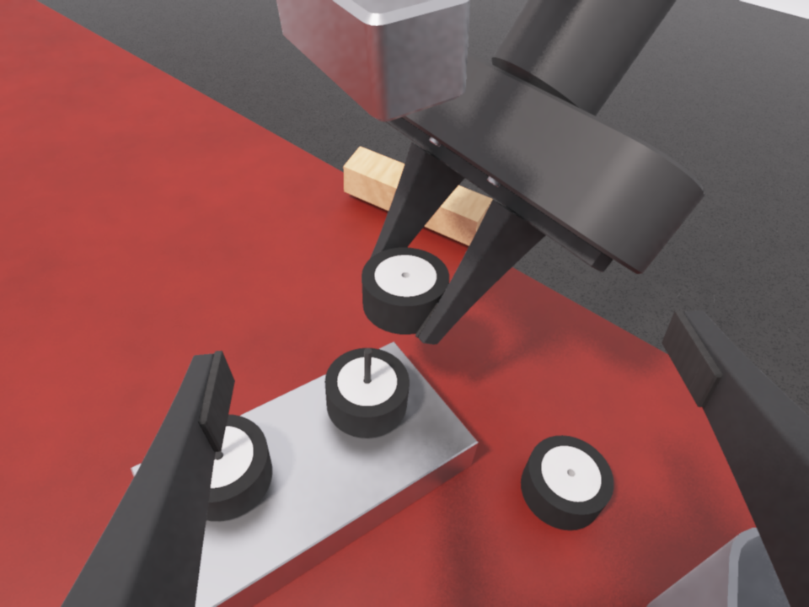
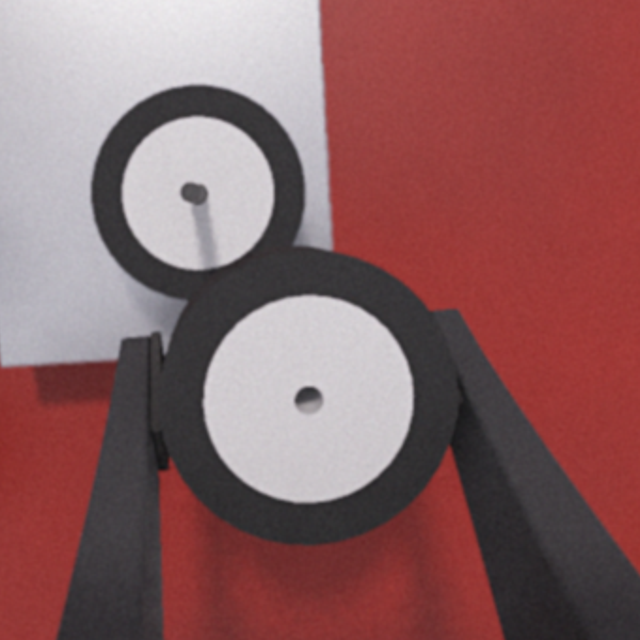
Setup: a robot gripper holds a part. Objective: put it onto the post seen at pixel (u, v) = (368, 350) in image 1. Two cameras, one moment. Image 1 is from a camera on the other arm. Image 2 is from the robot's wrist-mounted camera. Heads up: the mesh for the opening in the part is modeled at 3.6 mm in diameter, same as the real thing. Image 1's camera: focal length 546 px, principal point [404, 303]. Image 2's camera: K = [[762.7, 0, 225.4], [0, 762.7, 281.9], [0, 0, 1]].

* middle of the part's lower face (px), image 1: [404, 304]
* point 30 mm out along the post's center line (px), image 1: [369, 298]
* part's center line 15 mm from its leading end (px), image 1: [405, 279]
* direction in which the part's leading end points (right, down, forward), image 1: [-0.03, 0.71, 0.70]
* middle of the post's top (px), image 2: [190, 192]
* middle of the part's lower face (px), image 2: [292, 371]
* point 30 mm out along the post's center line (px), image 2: [172, 187]
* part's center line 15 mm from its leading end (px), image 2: [306, 395]
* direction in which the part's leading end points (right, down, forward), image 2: [-0.03, -0.08, 1.00]
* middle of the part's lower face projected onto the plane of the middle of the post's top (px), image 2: [292, 370]
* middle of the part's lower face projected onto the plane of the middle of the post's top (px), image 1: [404, 306]
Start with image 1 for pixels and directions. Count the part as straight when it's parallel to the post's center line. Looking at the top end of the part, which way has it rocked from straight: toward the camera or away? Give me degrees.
Away from the camera, 2°
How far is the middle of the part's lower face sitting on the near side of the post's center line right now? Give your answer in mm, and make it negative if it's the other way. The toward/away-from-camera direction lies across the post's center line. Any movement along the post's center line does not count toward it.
-25.8
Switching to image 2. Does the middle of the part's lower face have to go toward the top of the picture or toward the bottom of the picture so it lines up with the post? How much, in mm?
up, 25.5 mm
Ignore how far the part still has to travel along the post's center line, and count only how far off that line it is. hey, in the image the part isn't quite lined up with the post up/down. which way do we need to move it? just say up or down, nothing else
up
